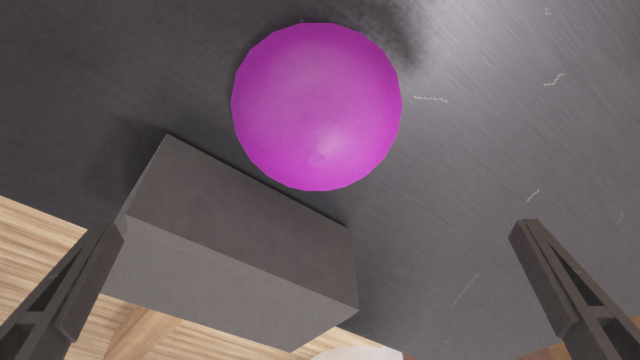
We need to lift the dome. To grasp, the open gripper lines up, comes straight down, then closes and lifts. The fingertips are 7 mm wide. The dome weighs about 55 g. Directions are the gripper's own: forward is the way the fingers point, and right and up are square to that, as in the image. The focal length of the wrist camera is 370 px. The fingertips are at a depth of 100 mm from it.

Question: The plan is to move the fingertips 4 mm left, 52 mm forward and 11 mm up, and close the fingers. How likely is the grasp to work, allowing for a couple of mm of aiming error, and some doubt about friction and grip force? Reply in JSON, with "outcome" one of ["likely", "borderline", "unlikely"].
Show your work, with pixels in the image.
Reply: Open fingertips: (155, 98) and (453, 96)
Their height above the table: 19 mm
Way in: clear.
The fingers overlap it by 14 mm from their tips.
They meet a corner or a slope.
That's too steep for friction to hold.
Answer: {"outcome": "unlikely"}
